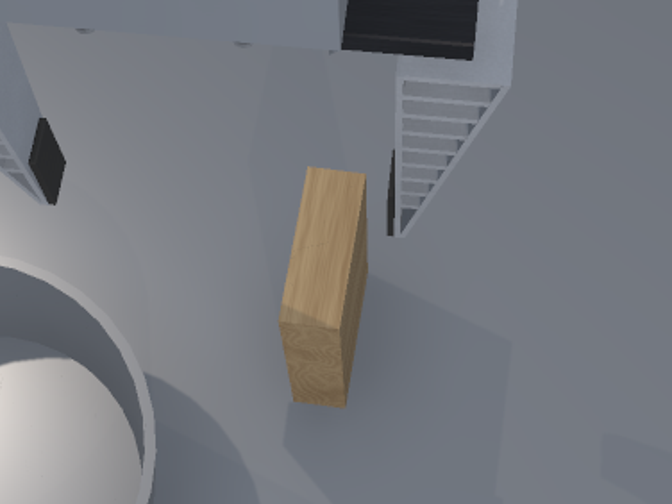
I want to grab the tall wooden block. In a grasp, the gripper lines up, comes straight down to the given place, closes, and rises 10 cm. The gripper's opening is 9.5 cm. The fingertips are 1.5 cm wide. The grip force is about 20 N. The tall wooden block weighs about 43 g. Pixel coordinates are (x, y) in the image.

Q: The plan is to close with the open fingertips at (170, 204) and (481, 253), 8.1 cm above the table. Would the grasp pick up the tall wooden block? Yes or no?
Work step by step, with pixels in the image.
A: Way in: clear.
Between the pads: nothing. They close 0.8 cm short of it.
Answer: No
